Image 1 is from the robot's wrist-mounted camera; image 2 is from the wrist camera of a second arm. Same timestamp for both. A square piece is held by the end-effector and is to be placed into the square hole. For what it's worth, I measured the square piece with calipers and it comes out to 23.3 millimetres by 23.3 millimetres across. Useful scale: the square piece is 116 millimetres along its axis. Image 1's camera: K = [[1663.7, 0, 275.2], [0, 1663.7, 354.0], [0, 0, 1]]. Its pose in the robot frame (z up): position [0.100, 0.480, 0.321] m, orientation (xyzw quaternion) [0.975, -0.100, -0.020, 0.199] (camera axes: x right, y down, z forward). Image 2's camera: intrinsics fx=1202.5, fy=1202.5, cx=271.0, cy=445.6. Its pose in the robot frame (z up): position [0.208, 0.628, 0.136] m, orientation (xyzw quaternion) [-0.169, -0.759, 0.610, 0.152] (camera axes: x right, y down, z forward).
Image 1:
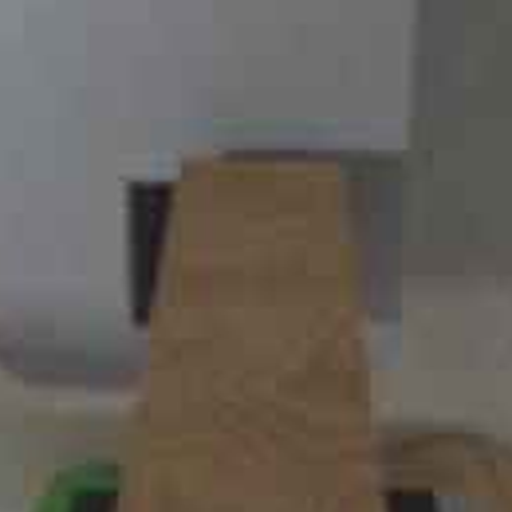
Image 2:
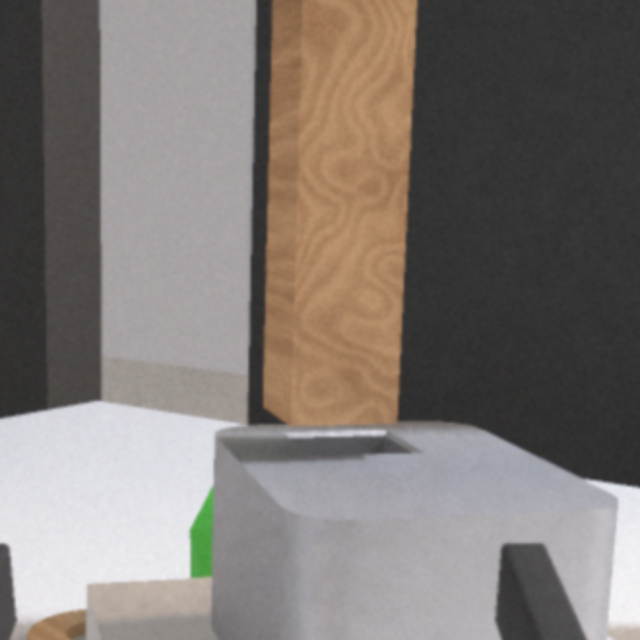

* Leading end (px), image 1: (261, 236)
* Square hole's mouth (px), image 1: (209, 259)
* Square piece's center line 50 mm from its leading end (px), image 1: (257, 372)
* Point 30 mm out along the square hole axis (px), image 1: (201, 334)
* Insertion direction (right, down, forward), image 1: [0.00, -0.39, 0.92]
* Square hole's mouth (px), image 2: (351, 442)
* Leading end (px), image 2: (327, 414)
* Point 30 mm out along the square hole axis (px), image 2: (357, 310)
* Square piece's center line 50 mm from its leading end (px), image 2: (336, 181)
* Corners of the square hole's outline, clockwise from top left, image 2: (288, 433), (384, 431), (419, 452), (315, 454)
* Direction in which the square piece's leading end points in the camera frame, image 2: [-0.03, 0.98, 0.21]
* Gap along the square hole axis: 0.0078 m
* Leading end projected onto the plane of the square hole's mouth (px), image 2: (326, 449)
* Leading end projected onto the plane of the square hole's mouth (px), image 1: (261, 219)
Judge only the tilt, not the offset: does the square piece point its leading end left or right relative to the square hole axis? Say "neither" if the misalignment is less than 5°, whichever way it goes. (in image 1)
neither
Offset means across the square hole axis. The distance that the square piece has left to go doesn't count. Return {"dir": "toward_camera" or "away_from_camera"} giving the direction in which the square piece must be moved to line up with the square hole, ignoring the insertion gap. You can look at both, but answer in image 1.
{"dir": "away_from_camera"}
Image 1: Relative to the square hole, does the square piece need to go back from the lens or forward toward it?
Back from the lens, 7.0 mm.
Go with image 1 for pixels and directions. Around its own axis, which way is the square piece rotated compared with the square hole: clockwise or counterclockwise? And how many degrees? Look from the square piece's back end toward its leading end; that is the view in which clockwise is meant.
Counterclockwise, 1°
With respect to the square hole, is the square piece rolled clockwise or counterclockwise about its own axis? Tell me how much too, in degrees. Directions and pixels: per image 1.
Counterclockwise, 1°
